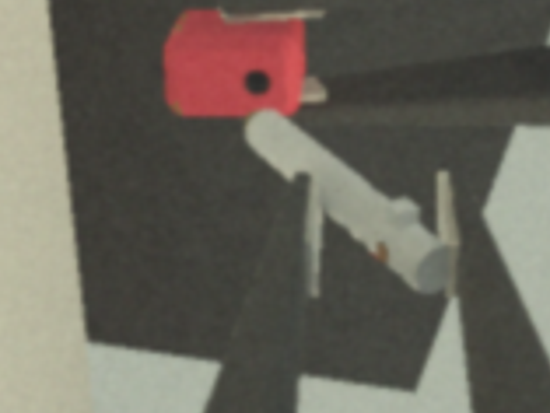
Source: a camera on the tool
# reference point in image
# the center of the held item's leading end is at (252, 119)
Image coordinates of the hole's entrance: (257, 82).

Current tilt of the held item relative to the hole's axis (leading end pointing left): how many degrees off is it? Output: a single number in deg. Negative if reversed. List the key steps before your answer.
Leading end at (252, 119)
50 mm back along its center line: (407, 247)
If it were straight, that would be at (214, 283)
The difference has a component of 183.8 px right
At about 7.19 px/mm, that's 183.8 / 7.19 = 25.6 mm
Its tail end leans asin(25.6 / 50) = 31° that way, so its leading end points left
=> 31

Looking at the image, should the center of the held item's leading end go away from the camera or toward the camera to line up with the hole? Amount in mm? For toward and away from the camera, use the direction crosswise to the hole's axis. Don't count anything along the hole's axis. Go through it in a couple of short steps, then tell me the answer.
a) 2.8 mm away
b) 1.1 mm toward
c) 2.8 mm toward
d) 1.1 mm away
Leading end at (252, 119), hole at (257, 82)
Gap along the axis ≈ 9.5 mm
Pushed straight in, it lands at (257, 96)
Its miss has a component of 13.7 px away from the camera
Scale that way ≈ 4.82 px/mm
Offset = 13.7 / 4.82 = 2.8 mm
=> c

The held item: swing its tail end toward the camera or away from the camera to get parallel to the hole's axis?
Away

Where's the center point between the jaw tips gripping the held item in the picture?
(379, 195)

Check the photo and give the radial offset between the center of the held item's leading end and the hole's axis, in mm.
2.9 mm
